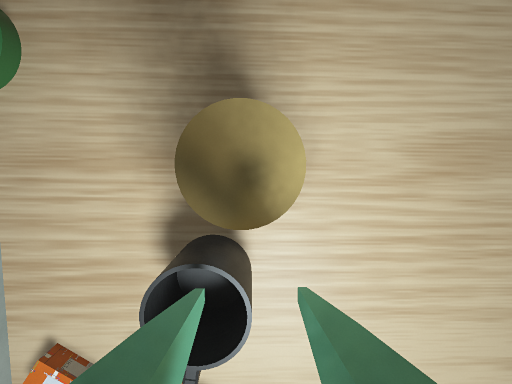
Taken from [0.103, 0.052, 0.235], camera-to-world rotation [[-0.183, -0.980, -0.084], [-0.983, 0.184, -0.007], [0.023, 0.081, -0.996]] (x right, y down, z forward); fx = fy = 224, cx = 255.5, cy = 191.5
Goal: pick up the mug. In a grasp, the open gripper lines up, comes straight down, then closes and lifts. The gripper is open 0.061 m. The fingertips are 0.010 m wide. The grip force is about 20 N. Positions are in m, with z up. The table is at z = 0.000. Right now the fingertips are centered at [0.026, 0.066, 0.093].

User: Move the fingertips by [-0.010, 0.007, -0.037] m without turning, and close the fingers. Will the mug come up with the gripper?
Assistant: Yes

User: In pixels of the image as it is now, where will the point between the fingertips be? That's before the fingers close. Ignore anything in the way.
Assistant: [244, 283]
